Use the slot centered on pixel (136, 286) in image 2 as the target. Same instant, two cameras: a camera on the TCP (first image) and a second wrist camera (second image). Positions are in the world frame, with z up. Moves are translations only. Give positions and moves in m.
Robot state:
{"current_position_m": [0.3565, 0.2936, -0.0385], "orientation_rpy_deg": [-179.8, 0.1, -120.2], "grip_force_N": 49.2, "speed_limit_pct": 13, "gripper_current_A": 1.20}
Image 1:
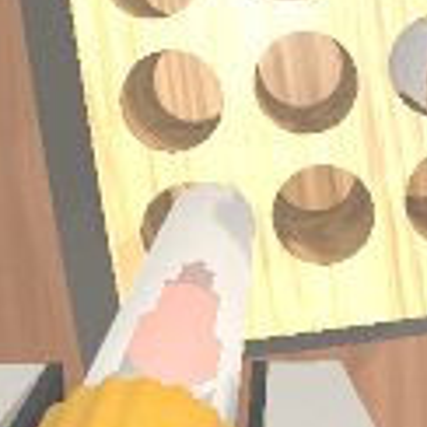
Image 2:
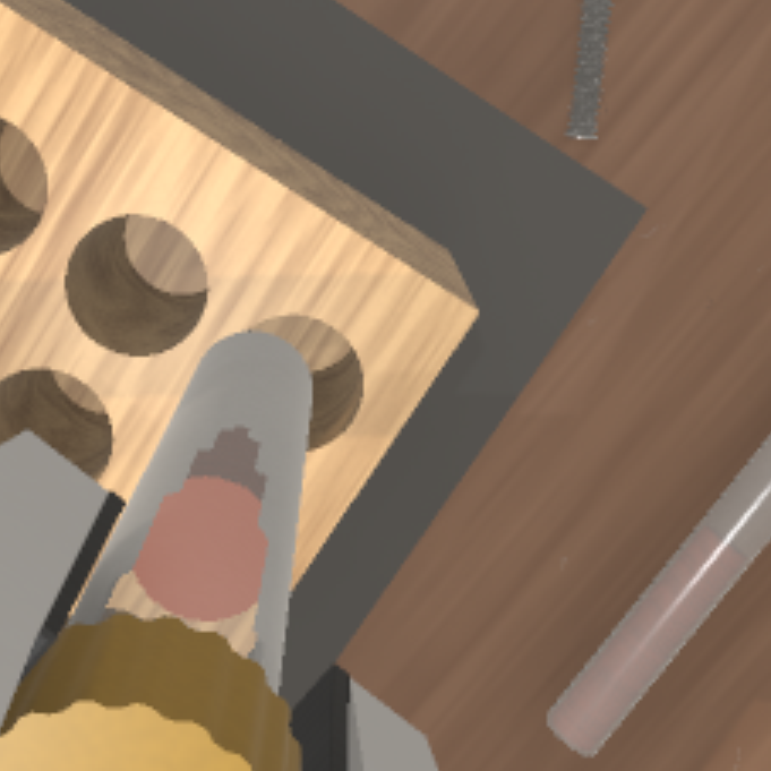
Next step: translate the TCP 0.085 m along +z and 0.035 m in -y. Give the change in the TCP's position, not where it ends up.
[0.0000, -0.0350, 0.0850]
